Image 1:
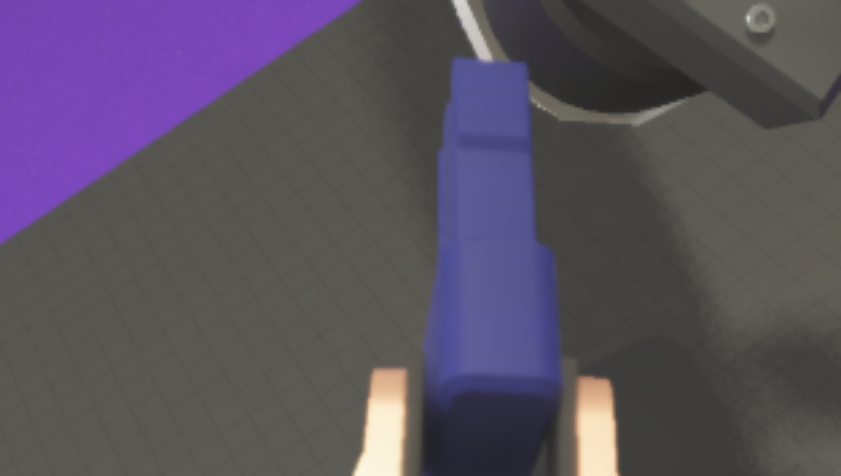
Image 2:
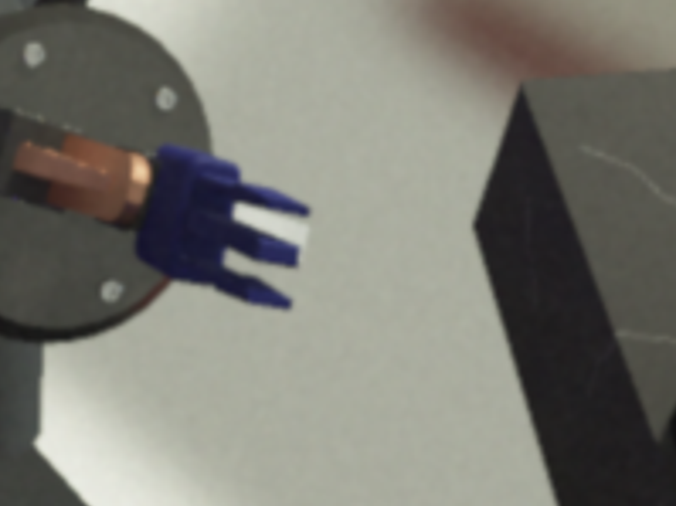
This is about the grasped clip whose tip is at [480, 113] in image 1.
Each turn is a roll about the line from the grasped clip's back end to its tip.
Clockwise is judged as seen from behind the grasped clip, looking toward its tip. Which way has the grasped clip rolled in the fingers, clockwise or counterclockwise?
Clockwise
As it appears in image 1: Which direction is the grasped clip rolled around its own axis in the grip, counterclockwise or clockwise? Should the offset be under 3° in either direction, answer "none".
Clockwise
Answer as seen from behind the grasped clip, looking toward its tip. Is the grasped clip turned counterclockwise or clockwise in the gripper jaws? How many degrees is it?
Clockwise, 5°
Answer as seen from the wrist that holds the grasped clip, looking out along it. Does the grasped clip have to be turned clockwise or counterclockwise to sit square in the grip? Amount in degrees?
Counterclockwise, 5°
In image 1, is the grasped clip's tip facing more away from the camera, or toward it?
Away
